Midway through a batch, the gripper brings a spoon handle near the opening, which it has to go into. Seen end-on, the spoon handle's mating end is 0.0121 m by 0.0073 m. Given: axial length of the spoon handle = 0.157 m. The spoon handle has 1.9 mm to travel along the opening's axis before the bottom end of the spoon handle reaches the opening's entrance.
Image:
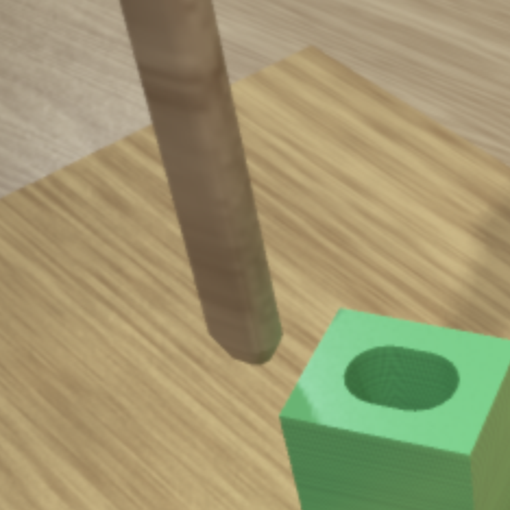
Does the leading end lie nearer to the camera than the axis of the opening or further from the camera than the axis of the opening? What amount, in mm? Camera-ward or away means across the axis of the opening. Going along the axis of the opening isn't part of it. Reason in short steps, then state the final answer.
Leading end at (250, 353), opening at (401, 377)
Gap along the axis ≈ 1.9 mm
Pushed straight in, it lands at (252, 362)
Its miss has a component of 38.4 px further from the camera
Scale that way ≈ 4.48 px/mm
Offset = 38.4 / 4.48 = 8.6 mm
Answer: Further, 8.6 mm
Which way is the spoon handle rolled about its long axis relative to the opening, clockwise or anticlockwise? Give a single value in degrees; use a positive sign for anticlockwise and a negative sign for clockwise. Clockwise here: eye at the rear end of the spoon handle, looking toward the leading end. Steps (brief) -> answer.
Across its leading end, its midline runs from (231, 346) to (269, 360)
Matched to the opening, that would run from (228, 349) to (272, 357)
So it's rolled about 11° clockwise
Answer: -11
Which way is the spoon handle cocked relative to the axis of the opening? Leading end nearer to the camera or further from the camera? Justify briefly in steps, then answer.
Leading end at (250, 353)
50 mm back along its center line: (171, 25)
If it were straight, that would be at (170, 37)
The difference has a component of 11.9 px further from the camera
At about 4.35 px/mm, that's 11.9 / 4.35 = 2.7 mm
Its rear end leans asin(2.7 / 50) = 3° that way, so its leading end points nearer to the camera
Answer: Nearer
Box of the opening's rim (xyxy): [344, 345, 459, 410]
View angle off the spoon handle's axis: 53°
